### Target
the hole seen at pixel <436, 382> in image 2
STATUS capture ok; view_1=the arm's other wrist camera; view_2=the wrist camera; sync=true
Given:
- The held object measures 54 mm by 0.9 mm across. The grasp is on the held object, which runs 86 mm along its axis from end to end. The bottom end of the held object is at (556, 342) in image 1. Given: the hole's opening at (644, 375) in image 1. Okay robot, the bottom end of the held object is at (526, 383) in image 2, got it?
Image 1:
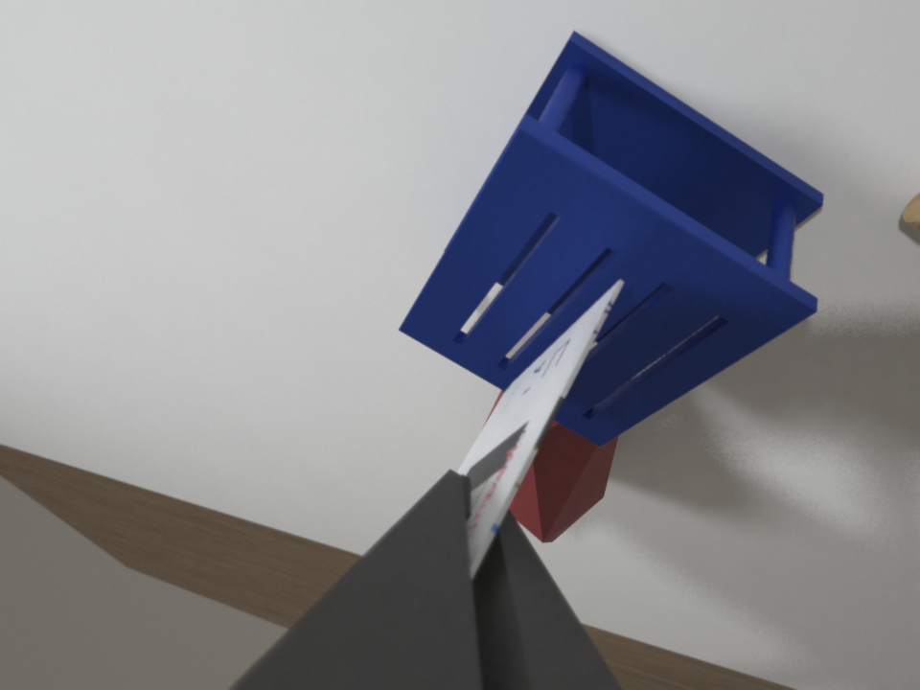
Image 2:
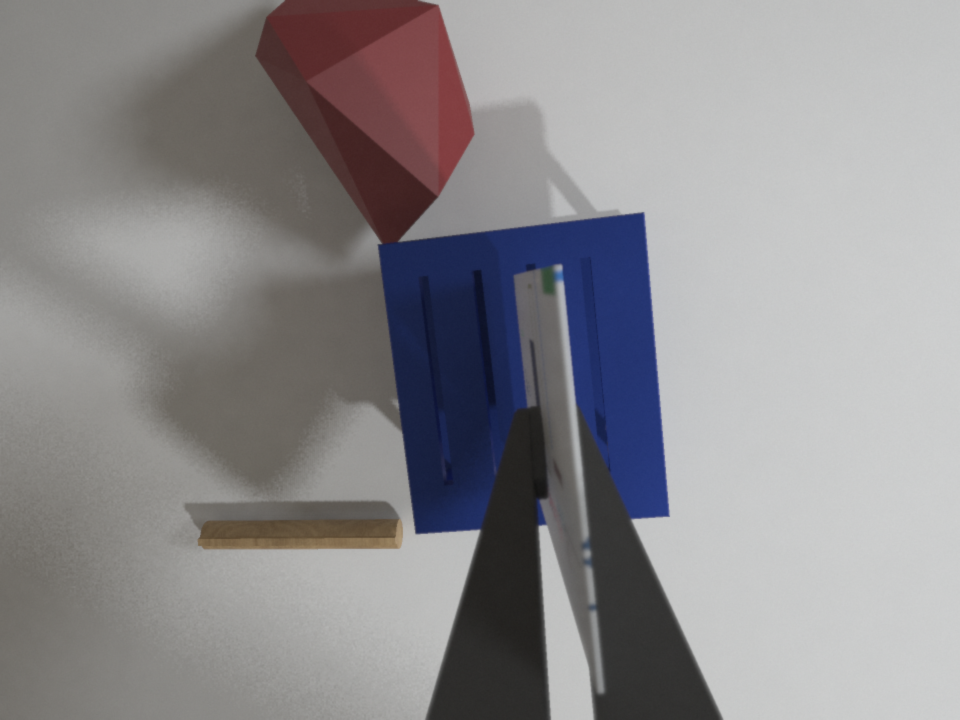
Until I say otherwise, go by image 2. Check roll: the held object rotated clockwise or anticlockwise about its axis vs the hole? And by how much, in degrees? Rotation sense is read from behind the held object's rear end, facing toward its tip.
0°

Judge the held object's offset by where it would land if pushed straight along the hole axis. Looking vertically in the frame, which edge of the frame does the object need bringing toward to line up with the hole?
The bottom edge

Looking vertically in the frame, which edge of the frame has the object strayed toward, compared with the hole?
The top edge

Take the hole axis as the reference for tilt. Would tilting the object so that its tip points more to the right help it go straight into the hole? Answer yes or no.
yes

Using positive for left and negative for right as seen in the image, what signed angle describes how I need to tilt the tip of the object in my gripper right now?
-7°

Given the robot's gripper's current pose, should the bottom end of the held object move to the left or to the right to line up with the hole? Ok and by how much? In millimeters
Left, 24.0 mm

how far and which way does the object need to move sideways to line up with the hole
24.0 mm left

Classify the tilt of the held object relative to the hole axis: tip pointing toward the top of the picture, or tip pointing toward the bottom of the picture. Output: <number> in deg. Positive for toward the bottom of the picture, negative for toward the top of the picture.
1

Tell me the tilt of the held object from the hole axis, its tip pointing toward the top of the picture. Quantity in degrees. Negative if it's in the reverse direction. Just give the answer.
-1

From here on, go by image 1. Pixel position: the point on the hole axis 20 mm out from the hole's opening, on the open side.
(627, 442)

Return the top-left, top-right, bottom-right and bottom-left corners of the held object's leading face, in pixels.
(509, 385), (616, 282), (620, 285), (511, 387)

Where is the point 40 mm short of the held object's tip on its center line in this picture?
(479, 480)

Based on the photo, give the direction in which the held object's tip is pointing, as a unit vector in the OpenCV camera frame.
[0.46, -0.67, 0.58]

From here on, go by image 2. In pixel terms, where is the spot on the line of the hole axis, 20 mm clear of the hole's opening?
(421, 397)

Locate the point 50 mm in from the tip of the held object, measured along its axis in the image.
(548, 425)

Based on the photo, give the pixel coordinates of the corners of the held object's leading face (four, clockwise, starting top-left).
(514, 281), (517, 280), (539, 483), (535, 483)

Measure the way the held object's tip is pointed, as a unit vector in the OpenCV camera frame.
[-0.02, -0.11, 0.99]

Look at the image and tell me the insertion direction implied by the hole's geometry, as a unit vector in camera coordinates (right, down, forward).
[0.10, -0.13, 0.99]

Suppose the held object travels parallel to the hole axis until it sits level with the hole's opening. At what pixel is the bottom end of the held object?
(527, 379)

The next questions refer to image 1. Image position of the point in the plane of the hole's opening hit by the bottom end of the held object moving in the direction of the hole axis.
(564, 322)
